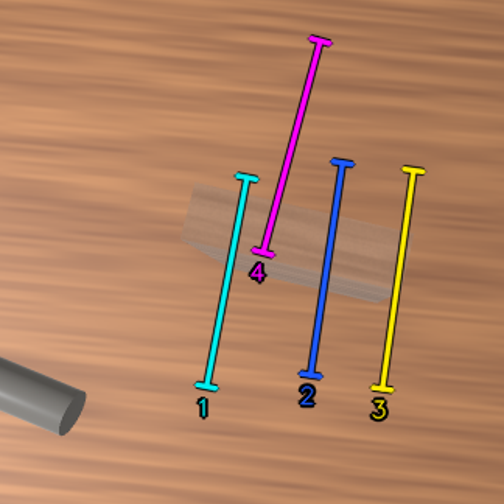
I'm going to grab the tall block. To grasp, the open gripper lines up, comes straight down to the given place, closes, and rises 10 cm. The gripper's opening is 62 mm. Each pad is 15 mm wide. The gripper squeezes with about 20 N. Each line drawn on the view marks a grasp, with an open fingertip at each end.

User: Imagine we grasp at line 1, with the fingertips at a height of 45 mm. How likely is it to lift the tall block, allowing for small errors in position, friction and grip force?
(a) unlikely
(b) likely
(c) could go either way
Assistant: b
